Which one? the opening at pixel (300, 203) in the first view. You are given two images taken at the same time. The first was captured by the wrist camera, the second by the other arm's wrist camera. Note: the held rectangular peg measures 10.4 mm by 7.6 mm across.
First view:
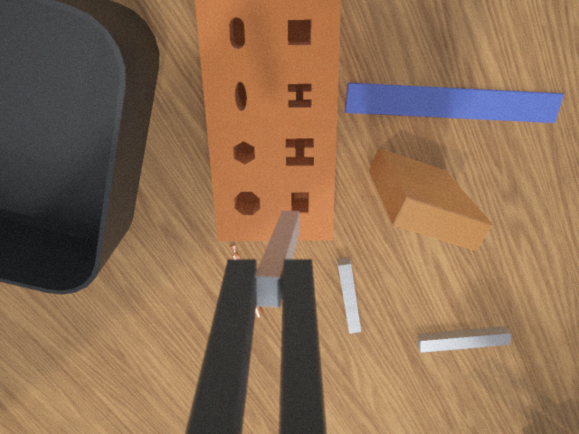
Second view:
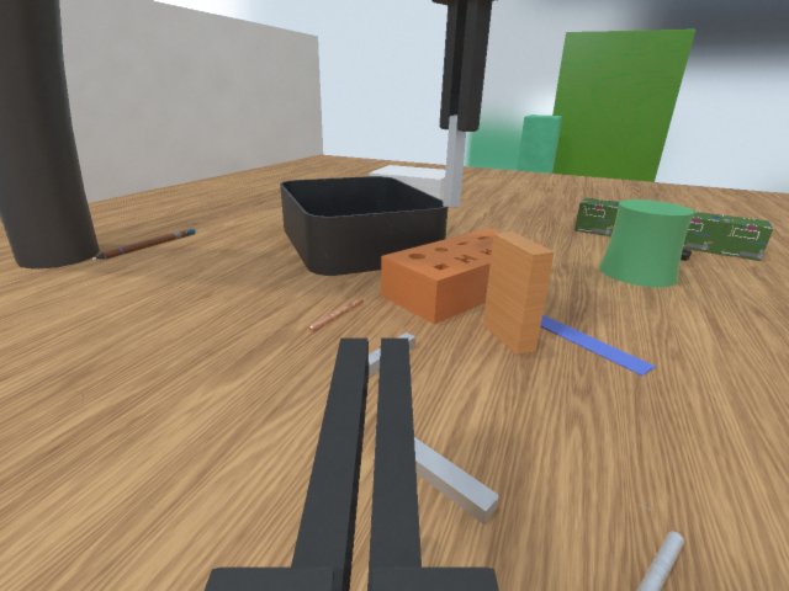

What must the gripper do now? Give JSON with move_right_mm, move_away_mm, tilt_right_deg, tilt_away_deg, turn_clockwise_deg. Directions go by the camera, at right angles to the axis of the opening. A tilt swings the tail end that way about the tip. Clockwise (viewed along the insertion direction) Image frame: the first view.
{"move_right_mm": 4.6, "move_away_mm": 11.2, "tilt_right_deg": 6, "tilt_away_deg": 7, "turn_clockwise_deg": -1}
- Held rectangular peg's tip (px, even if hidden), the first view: (290, 221)
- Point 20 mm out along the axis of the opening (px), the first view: (300, 219)
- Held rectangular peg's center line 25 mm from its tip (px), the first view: (283, 243)
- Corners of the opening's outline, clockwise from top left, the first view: (291, 192), (308, 192), (308, 212), (291, 213)
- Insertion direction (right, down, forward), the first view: [0.00, -0.44, 0.90]
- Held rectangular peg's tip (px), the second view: (451, 207)
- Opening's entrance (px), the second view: (441, 266)
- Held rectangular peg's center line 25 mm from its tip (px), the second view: (454, 172)
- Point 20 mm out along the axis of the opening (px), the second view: (443, 241)
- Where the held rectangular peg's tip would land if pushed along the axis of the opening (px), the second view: (447, 261)
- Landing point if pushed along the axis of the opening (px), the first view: (290, 183)
